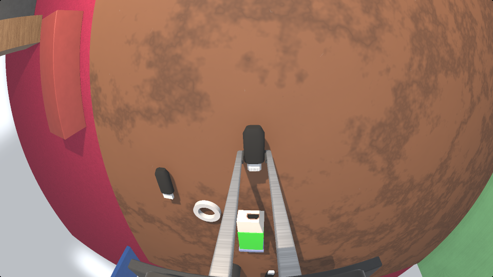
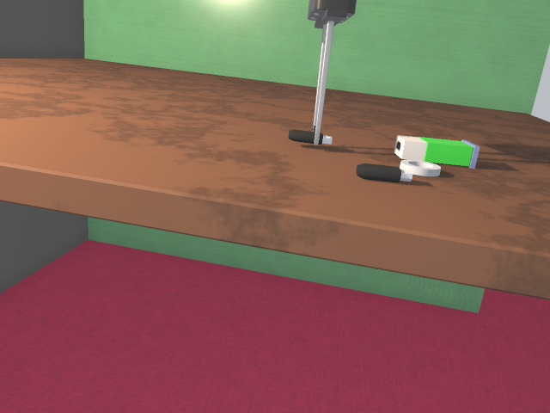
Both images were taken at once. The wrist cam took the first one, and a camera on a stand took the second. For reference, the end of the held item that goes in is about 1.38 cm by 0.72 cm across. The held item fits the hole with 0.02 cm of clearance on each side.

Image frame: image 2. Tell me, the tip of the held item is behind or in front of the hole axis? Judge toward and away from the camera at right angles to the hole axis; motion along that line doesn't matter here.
behind
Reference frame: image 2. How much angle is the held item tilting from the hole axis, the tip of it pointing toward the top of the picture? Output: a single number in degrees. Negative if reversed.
-2
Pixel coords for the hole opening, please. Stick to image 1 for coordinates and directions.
(253, 216)
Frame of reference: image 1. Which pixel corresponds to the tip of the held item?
(254, 169)
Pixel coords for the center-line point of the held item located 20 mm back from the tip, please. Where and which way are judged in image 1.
(254, 152)
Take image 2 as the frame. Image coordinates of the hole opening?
(398, 145)
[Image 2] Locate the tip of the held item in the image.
(331, 140)
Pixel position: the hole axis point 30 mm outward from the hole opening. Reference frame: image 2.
(371, 142)
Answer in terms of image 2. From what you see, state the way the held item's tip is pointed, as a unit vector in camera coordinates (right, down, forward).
[0.99, 0.12, 0.06]
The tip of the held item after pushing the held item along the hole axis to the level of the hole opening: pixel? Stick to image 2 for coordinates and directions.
(397, 146)
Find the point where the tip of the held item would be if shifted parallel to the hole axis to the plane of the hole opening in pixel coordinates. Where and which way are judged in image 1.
(255, 215)
